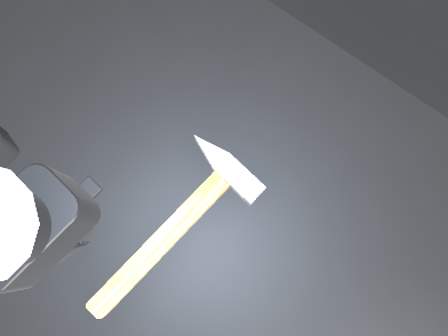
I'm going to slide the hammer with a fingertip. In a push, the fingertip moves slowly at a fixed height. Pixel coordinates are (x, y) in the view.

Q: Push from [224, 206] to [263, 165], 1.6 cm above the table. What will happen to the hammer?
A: It slides, and turns counterclockwise by about 35° (seen from above).
